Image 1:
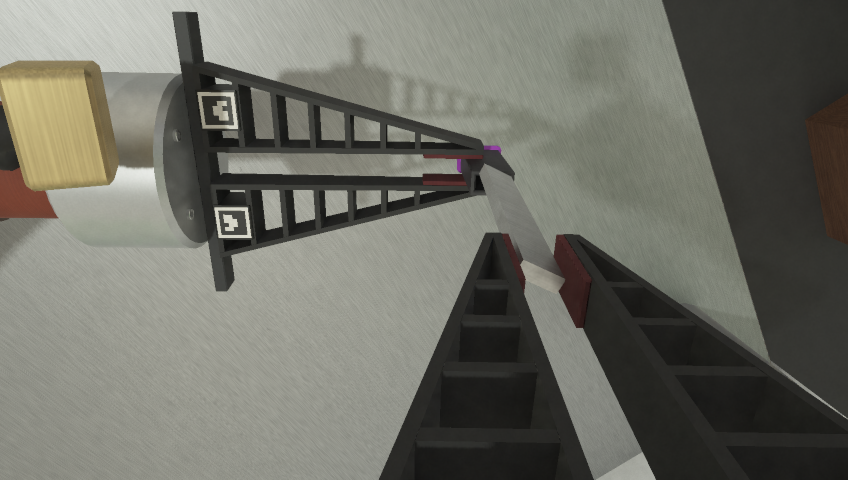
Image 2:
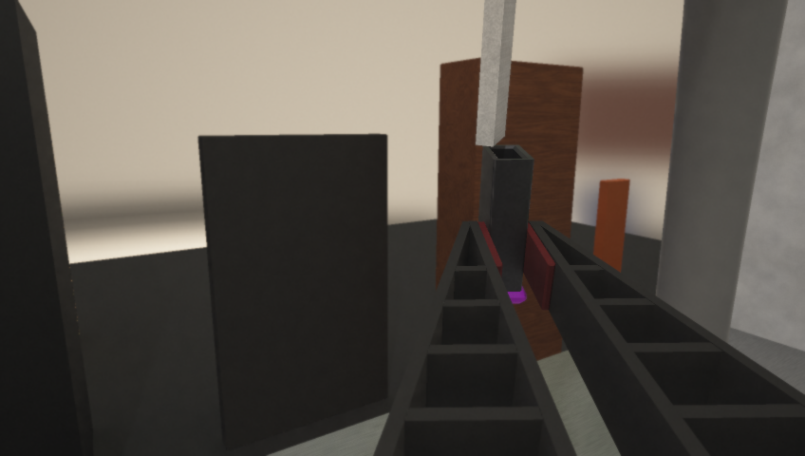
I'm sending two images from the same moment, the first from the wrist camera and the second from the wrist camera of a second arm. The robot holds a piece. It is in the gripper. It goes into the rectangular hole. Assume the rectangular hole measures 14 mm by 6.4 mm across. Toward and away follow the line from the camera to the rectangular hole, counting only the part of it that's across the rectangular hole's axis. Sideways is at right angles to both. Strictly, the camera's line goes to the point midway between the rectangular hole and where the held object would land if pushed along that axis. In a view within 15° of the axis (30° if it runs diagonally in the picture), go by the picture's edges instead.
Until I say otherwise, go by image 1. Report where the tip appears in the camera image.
(495, 174)
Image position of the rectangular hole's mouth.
(492, 183)
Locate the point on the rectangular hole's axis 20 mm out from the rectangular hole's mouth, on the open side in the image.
(501, 199)
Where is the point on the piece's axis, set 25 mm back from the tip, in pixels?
(503, 194)
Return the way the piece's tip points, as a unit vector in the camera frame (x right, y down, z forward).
[0.00, -0.40, 0.92]
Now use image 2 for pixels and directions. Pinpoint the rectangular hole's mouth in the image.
(507, 151)
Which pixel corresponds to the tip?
(490, 140)
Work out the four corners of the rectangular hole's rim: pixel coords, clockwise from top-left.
(490, 146), (513, 146), (525, 157), (500, 158)
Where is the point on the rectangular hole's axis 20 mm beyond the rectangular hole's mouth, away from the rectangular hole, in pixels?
(513, 74)
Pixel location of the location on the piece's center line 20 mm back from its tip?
(496, 62)
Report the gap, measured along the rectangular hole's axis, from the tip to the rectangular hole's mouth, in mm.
3.1
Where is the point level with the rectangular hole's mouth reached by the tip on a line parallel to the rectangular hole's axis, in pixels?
(489, 151)
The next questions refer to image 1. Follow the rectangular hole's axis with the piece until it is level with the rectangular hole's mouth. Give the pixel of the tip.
(493, 172)
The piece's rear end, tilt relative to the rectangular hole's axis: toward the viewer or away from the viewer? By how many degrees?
1° toward
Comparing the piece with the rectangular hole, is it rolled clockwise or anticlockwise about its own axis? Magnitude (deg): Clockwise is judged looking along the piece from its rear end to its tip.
25° clockwise
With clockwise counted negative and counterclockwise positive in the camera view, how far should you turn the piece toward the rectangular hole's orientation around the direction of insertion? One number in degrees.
+25°
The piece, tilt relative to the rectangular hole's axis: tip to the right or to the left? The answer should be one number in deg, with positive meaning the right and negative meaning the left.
2
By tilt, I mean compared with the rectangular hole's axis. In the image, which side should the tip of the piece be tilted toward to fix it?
Left
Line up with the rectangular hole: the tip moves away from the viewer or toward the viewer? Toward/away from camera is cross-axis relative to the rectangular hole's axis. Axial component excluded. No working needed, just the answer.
Away
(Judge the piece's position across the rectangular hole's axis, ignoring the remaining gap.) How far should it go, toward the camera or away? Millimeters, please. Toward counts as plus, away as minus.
-3.7 mm
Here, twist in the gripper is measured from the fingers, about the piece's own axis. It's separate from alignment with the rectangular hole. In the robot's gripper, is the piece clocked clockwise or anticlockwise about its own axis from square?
Clockwise
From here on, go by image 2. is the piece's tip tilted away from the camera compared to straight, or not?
yes
